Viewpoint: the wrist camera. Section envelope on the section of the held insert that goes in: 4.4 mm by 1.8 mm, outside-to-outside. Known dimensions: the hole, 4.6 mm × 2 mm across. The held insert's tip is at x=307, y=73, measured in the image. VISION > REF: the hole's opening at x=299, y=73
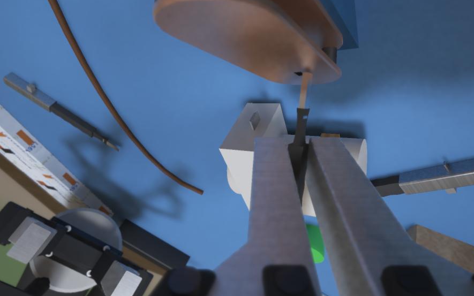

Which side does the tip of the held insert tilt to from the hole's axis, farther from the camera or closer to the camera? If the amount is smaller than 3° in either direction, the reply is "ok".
Closer

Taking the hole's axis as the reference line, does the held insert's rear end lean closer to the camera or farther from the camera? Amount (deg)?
8.5° farther

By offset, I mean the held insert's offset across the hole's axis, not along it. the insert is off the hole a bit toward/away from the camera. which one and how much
toward, 3.2 mm

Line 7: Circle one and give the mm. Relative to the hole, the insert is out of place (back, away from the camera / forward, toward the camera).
Forward, toward the camera, 3.2 mm

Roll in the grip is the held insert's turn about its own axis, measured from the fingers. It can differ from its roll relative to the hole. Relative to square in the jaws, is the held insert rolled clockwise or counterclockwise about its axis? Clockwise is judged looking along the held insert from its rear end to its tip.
Counterclockwise

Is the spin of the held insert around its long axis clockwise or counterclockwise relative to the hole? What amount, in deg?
Unclear from this view: somewhere between 12.0° clockwise and 19.0° counterclockwise. I'd look again from closer, or from another side.

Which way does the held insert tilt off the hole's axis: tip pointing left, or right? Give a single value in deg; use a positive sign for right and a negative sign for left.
4.5

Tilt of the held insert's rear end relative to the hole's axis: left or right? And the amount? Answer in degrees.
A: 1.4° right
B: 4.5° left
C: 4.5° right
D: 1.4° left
B

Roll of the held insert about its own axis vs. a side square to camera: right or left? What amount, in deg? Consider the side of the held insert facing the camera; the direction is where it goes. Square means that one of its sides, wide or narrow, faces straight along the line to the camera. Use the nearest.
Can't tell exactly from this view: probably between 34.0° left and 3.0° left. A closer look or another angle would help.

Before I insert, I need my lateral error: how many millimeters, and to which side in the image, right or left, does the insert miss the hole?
2.4 mm, right

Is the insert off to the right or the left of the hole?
It's off to the right.

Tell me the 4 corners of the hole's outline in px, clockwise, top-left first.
x=293, y=72, x=300, y=71, x=305, y=75, x=299, y=75

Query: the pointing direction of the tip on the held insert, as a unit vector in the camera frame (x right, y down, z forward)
[0.09, -0.98, -0.19]

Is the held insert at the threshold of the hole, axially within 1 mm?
Yes

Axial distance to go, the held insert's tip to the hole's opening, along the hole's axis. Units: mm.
0.5 mm

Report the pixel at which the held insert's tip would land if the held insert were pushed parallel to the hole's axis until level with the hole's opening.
x=307, y=71
